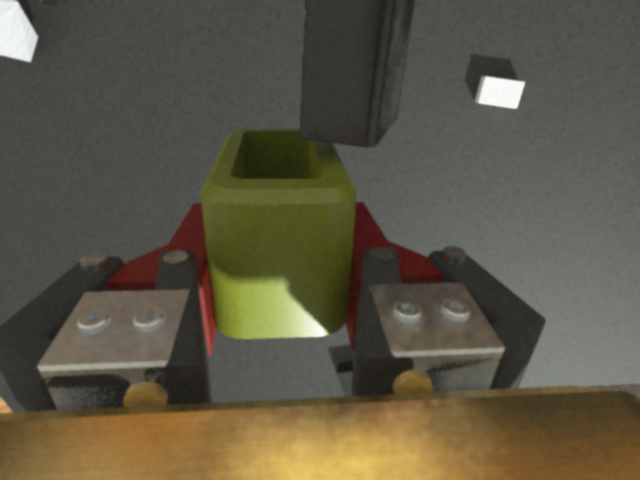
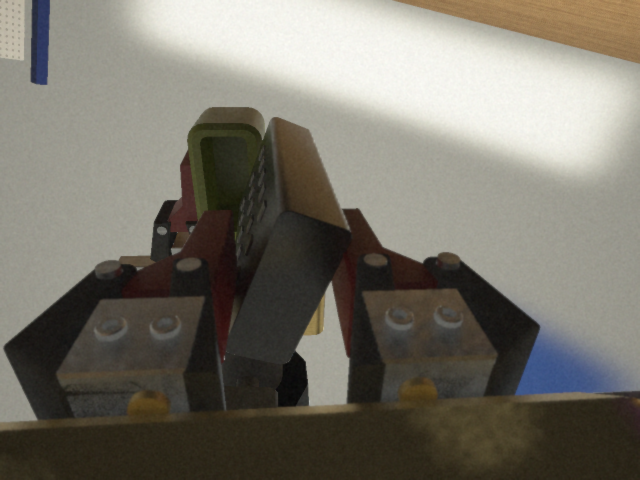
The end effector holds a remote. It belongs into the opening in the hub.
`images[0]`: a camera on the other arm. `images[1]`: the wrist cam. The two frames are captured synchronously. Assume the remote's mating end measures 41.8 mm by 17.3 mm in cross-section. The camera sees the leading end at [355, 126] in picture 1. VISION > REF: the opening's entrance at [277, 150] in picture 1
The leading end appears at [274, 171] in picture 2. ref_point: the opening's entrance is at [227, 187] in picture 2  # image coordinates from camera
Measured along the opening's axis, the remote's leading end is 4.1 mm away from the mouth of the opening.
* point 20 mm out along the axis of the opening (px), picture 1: [275, 58]
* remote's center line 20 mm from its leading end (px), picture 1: [364, 39]
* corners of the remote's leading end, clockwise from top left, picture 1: [296, 138], [341, 111], [398, 117], [374, 148]
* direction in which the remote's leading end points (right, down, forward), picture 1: [-0.06, 0.89, 0.45]
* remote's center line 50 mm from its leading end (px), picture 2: [279, 228]
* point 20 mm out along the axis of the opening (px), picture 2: [221, 207]
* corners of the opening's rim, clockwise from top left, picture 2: [199, 136], [246, 136], [252, 231], [210, 232]
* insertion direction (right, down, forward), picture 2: [-0.08, -0.50, 0.86]
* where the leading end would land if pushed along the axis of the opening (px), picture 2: [274, 167]
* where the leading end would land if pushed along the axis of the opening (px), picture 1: [354, 142]
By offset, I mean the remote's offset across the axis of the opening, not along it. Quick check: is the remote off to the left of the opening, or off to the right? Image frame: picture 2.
It's off to the right.
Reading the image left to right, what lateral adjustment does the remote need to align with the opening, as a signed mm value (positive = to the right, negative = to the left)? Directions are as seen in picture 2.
-18 mm
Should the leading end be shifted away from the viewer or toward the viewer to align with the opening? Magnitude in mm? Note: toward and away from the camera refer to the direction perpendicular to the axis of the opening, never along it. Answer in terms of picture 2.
away, 12 mm
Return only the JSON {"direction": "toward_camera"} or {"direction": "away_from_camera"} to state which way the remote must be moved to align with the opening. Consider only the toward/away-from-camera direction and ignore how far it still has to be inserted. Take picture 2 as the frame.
{"direction": "away_from_camera"}
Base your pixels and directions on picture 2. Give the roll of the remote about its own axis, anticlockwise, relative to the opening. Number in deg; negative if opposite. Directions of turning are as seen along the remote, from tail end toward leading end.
-22
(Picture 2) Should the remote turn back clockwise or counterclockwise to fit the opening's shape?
counterclockwise
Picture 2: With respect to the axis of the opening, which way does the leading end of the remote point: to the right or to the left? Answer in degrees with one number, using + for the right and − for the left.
-2
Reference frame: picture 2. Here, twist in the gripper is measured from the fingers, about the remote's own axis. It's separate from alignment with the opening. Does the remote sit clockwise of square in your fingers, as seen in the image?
Yes
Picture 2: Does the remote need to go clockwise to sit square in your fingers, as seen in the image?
No
